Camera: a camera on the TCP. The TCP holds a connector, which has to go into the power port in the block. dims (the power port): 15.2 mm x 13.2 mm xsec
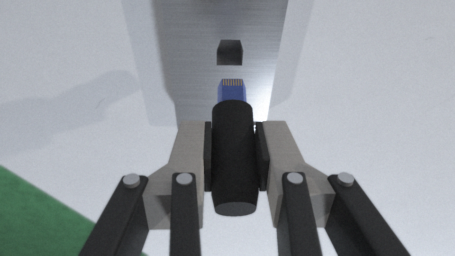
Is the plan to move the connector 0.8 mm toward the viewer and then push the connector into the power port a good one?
No. Tilt the connector's back end 9.1° toward the viewer, pivoting on its tip. Then make that move, and guide it straight in.
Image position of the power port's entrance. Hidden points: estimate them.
(229, 53)
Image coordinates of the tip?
(231, 89)
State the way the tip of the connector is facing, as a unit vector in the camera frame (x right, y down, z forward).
[-0.02, -0.84, 0.54]
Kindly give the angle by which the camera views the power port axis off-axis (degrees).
34.9°
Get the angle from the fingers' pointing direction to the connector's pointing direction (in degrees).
22.8°
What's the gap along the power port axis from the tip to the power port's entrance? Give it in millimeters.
26.2 mm
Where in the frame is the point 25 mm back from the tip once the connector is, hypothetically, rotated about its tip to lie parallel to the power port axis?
(233, 131)
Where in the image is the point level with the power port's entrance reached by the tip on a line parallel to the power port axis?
(229, 54)
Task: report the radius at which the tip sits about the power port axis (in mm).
0.8 mm
